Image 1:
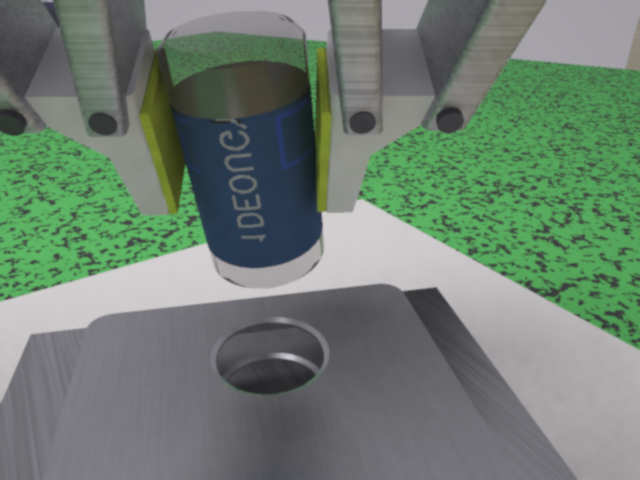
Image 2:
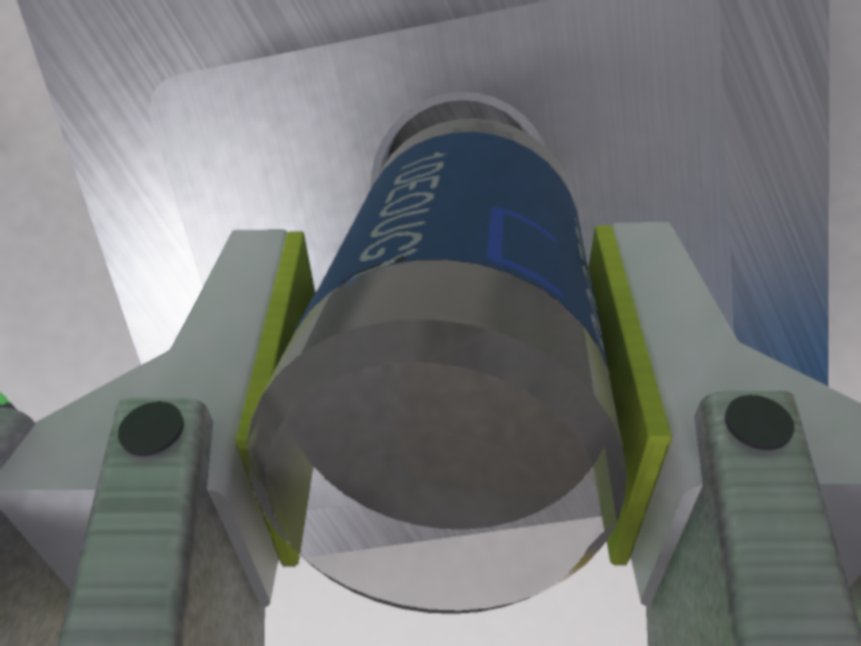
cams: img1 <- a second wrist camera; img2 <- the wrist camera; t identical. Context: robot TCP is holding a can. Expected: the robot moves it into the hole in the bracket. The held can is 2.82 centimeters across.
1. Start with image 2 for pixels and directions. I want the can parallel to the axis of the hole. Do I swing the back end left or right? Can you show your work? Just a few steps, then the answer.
Leading end at (472, 217)
50 mm back along its center line: (436, 454)
If it were straight, that would be at (494, 351)
The difference has a component of 55.4 px left
At about 13.27 px/mm, that's 55.4 / 13.27 = 4.2 mm
Its back end leans asin(4.2 / 50) = 5° that way, so its leading end points right
Answer: Right

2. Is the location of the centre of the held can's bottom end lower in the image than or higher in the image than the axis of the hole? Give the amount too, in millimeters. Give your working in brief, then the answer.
Leading end at (472, 217), hole at (461, 187)
Gap along the axis ≈ 30.8 mm
Pushed straight in, it lands at (466, 183)
Its miss has a component of 4.0 px up in the image
Scale that way ≈ 5.6 px/mm
Offset = 4.0 / 5.6 = 0.7 mm
Answer: Higher, 0.7 mm

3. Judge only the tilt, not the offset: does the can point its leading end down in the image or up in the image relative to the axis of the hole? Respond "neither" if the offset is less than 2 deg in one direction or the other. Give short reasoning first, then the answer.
Leading end at (472, 217)
50 mm back along its center line: (436, 454)
If it were straight, that would be at (494, 351)
The difference has a component of 109.6 px down in the image
At about 11.99 px/mm, that's 109.6 / 11.99 = 9.1 mm
Its back end leans asin(9.1 / 50) = 10° that way, so its leading end points up in the image
Answer: Up
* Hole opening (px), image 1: (270, 352)
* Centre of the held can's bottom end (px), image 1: (269, 255)
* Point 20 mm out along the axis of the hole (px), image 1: (267, 292)
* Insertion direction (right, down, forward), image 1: [-0.01, 0.88, 0.47]
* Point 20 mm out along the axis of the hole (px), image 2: (463, 208)
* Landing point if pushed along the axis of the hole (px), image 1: (273, 350)
